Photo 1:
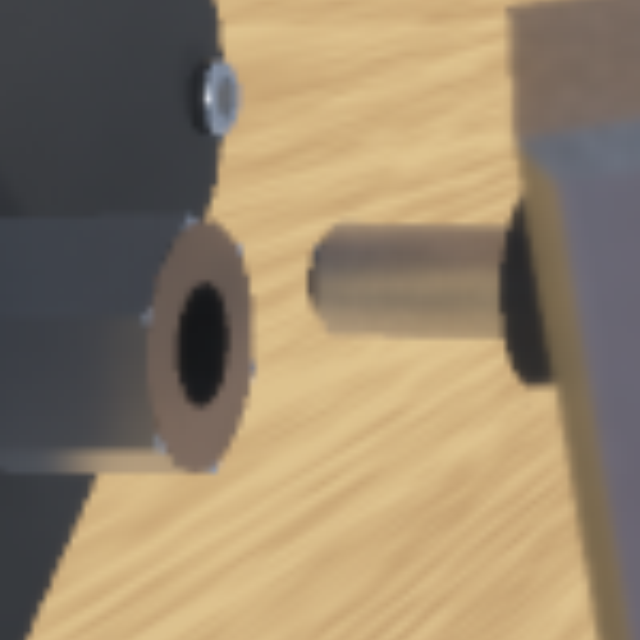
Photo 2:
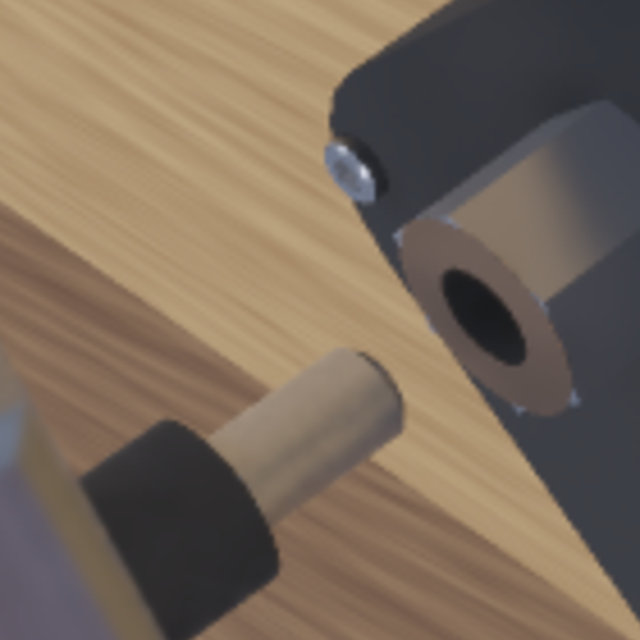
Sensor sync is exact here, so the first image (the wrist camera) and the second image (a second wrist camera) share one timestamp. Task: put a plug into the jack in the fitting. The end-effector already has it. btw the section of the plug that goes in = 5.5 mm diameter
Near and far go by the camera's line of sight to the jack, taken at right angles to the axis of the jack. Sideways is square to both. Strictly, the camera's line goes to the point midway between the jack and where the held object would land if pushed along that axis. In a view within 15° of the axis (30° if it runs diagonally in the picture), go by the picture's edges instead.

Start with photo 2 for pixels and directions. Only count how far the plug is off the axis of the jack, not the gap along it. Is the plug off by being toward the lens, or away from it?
Away from the lens, 4.0 mm.
